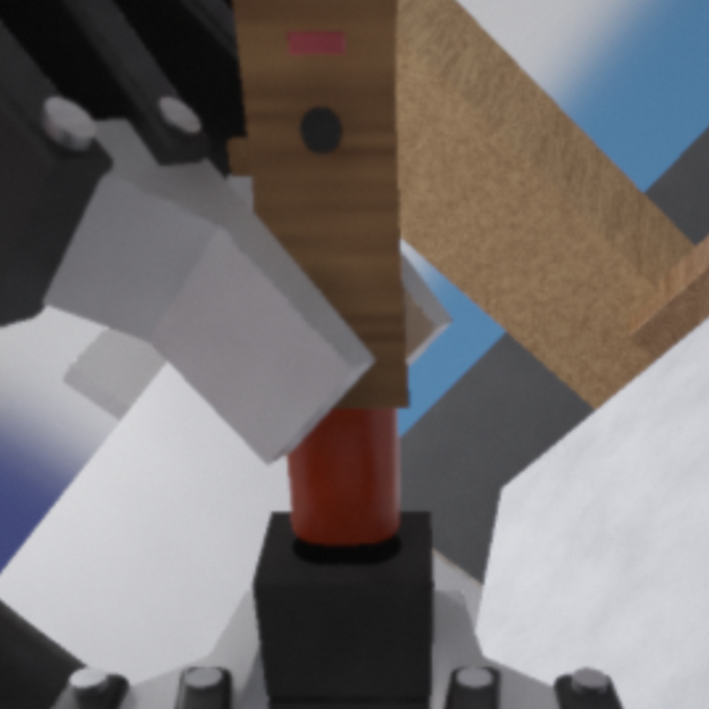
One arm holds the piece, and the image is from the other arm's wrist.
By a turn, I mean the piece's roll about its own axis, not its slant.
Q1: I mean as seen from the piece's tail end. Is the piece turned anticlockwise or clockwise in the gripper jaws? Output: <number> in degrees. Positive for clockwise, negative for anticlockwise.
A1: -27
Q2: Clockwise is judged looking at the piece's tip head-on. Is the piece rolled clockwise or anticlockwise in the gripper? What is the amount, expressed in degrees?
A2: clockwise, 27°
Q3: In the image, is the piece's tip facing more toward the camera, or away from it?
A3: away
